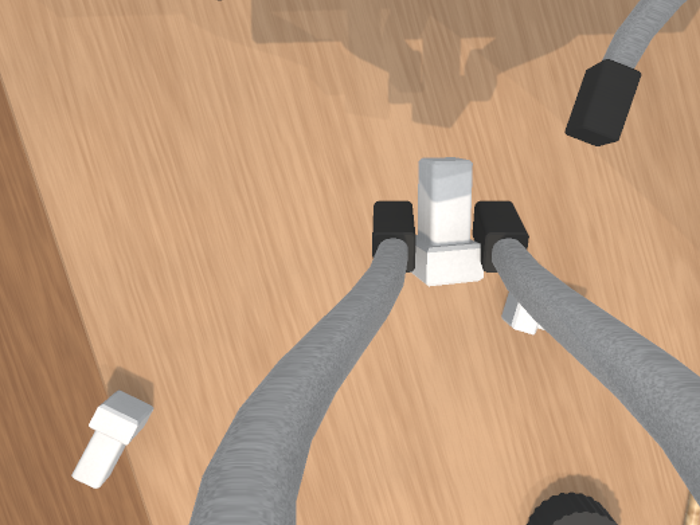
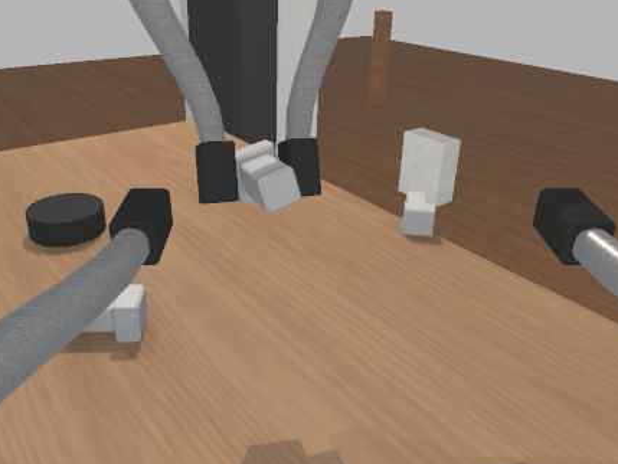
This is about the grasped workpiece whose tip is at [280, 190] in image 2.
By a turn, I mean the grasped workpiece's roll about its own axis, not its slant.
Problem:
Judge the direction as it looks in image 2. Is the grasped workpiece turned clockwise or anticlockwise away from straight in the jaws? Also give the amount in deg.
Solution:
18.1° anticlockwise
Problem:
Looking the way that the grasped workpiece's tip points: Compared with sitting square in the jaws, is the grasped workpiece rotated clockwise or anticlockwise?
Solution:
Clockwise
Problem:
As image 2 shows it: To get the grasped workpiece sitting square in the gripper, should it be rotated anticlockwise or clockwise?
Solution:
Clockwise
